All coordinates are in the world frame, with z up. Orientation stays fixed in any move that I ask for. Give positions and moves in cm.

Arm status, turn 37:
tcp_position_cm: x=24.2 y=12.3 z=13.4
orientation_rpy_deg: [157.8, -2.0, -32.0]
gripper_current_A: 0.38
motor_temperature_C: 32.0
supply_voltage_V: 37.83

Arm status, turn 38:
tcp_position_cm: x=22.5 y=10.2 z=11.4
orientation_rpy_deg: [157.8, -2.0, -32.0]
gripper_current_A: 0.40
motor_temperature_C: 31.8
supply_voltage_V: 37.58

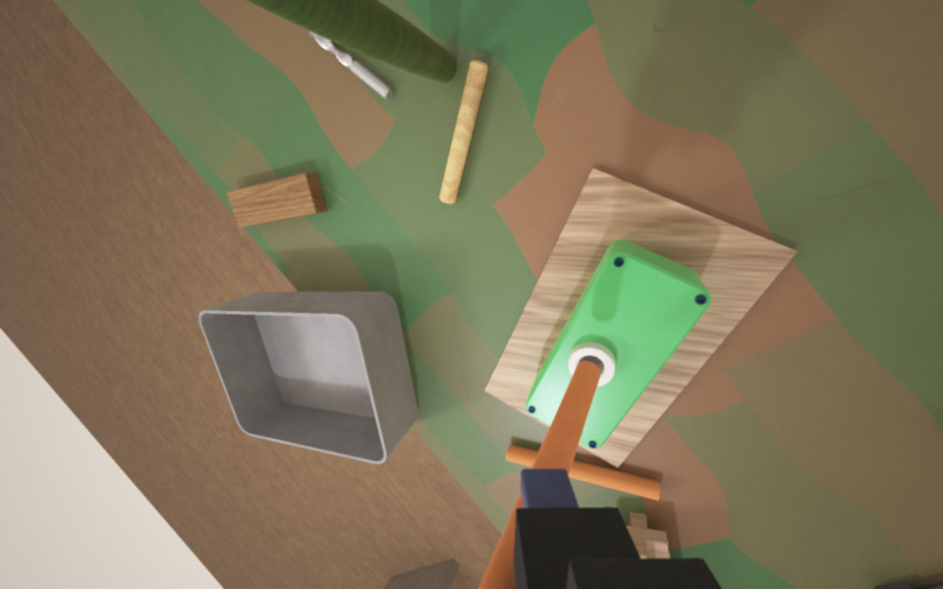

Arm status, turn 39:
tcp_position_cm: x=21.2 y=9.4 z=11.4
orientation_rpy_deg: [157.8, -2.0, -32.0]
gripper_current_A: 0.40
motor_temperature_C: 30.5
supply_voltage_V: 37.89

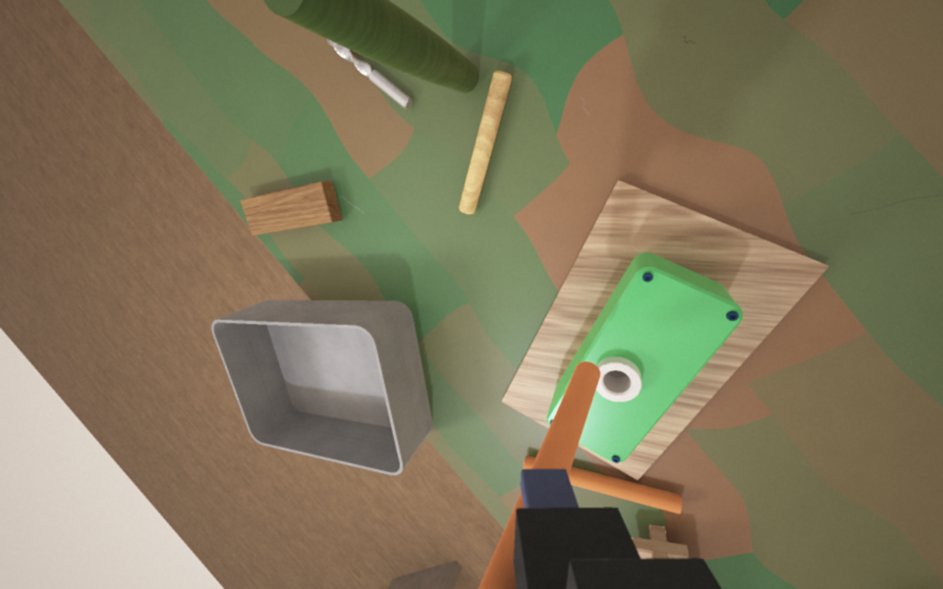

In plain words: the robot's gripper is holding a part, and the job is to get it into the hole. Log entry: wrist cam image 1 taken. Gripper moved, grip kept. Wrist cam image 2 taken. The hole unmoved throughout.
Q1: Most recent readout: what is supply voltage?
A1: 37.89 V

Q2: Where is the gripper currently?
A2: x=21.2 y=9.4 z=11.4

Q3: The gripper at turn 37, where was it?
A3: x=24.2 y=12.3 z=13.4
